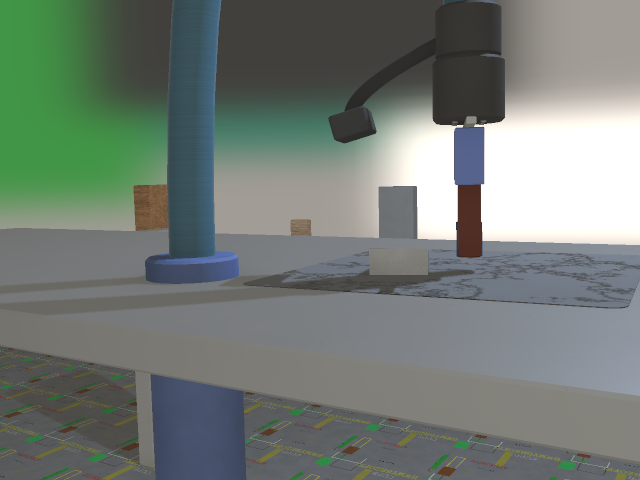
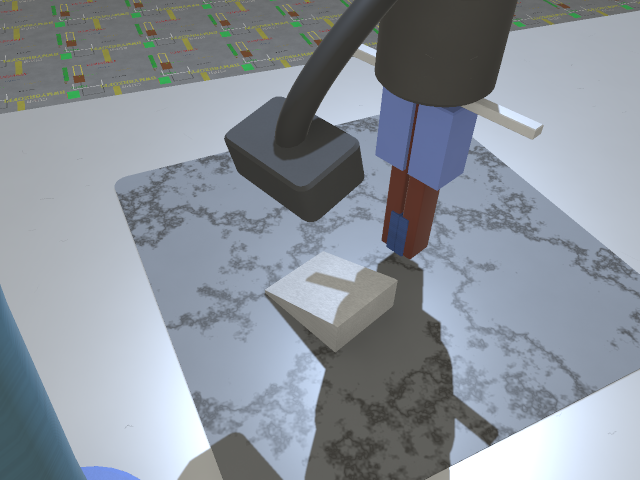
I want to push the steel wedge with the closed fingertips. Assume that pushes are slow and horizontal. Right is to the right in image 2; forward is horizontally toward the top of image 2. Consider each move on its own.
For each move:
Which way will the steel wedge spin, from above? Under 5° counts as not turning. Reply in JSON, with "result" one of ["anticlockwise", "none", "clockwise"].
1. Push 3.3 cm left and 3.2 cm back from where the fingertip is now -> {"result": "none"}
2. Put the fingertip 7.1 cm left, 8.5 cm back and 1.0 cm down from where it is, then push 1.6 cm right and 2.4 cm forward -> {"result": "none"}
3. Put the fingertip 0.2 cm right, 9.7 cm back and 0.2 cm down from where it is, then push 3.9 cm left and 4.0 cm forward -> {"result": "none"}
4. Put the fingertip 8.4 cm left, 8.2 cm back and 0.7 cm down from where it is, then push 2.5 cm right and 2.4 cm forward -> {"result": "none"}
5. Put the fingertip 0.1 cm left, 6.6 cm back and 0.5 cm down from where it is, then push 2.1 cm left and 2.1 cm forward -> {"result": "anticlockwise"}
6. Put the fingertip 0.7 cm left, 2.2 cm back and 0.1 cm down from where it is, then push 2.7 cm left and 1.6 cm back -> {"result": "none"}
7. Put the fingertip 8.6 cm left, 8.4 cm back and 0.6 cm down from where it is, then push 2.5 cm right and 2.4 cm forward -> {"result": "none"}
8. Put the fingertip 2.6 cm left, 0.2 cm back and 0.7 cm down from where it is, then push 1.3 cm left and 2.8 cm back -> {"result": "none"}
